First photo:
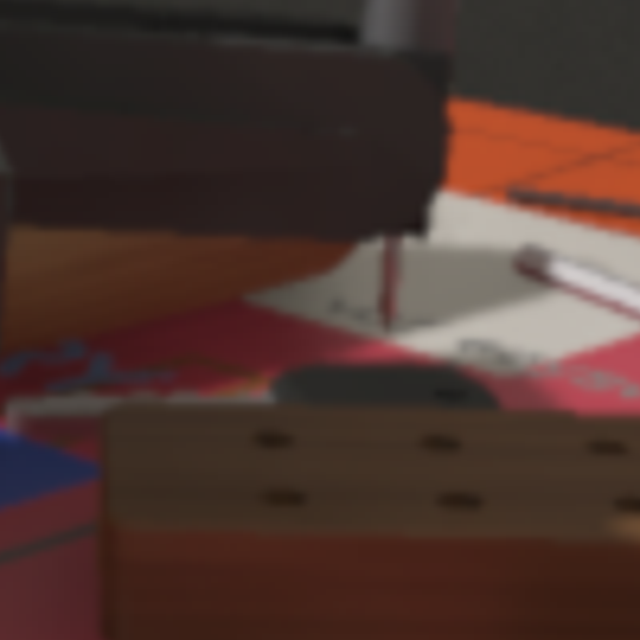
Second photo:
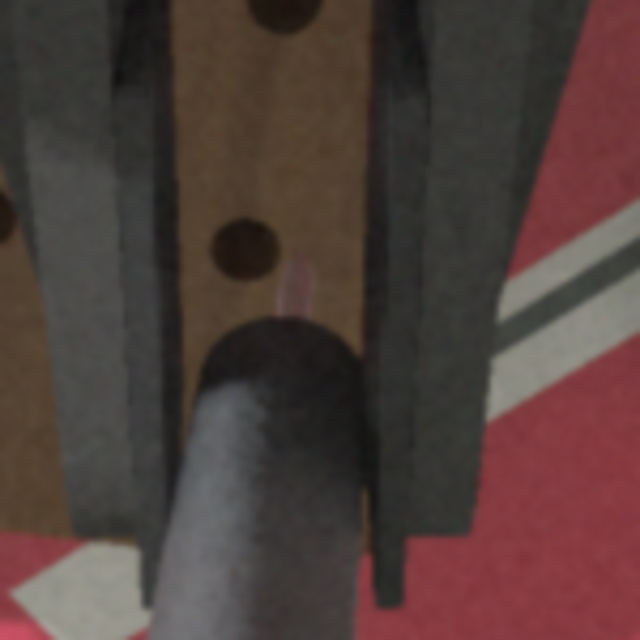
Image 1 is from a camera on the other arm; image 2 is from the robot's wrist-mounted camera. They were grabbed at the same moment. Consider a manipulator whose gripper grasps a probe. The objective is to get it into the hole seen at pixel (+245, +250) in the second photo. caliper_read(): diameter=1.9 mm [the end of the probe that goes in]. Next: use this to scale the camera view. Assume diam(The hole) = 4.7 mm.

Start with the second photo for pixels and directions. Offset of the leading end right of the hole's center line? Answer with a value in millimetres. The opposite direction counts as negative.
+3.4

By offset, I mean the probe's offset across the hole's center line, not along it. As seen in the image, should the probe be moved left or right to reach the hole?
Left

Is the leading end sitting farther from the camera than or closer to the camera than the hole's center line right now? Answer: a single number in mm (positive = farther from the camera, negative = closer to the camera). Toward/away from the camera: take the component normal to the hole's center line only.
-5.4

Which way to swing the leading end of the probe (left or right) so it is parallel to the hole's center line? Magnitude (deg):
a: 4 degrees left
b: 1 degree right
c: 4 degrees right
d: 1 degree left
a

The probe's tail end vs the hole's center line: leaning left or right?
Left
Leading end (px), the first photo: (385, 334)
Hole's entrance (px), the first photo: (439, 443)
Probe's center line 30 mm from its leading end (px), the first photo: (406, 49)
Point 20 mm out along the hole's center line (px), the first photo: (451, 254)
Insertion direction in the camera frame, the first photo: [-0.04, 0.96, 0.26]
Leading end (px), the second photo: (301, 252)
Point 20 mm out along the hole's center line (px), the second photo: (242, 413)
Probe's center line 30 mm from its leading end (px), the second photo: (263, 549)
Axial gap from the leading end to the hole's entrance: 10.7 mm
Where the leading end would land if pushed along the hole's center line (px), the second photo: (298, 174)
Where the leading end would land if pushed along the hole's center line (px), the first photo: (379, 433)

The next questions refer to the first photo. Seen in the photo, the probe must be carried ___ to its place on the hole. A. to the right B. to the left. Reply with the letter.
A
